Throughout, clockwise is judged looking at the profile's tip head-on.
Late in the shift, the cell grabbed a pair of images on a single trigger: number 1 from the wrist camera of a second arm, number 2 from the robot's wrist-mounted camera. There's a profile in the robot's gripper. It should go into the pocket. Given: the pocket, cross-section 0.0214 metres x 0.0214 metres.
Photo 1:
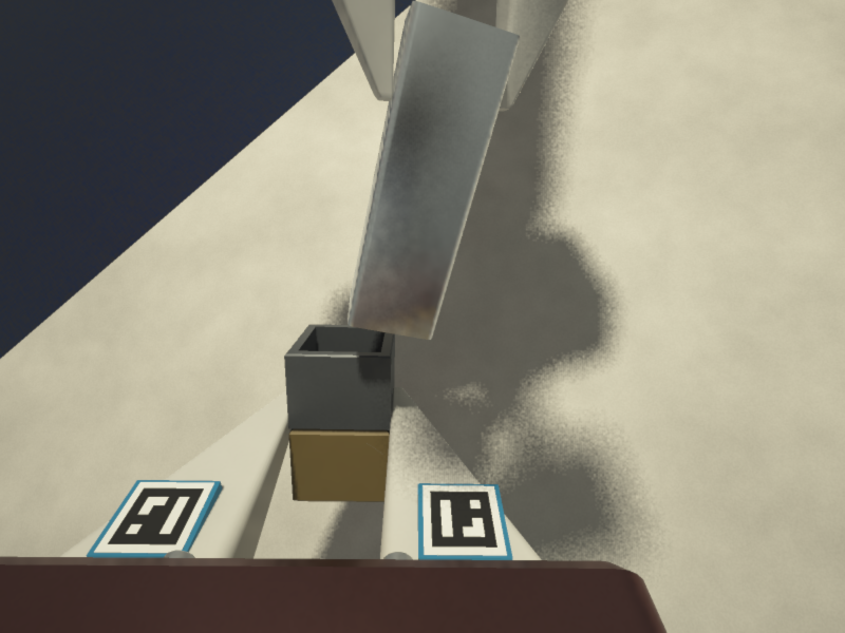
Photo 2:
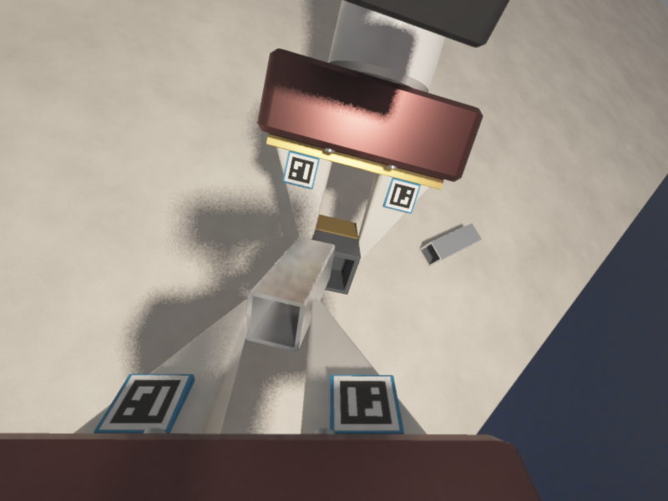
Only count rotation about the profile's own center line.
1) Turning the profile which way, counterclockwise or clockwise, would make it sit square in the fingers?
clockwise
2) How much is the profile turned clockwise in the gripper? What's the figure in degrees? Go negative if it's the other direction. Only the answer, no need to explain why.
-8.6
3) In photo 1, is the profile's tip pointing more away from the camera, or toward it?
away
